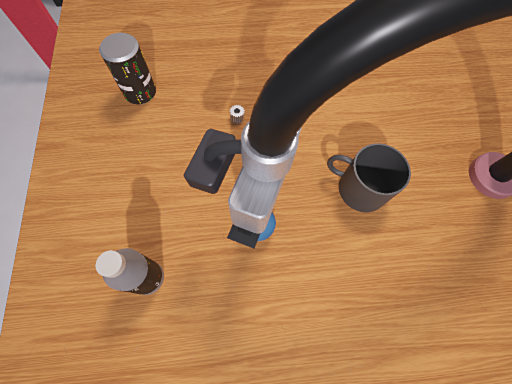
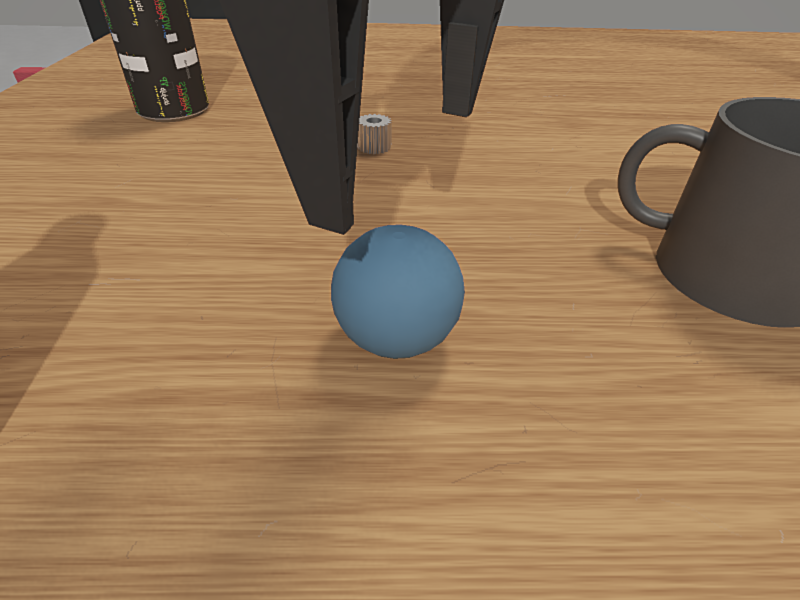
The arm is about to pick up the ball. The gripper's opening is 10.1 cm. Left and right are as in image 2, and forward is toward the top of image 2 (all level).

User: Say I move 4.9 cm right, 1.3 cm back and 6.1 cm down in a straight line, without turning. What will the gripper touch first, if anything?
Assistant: Nothing
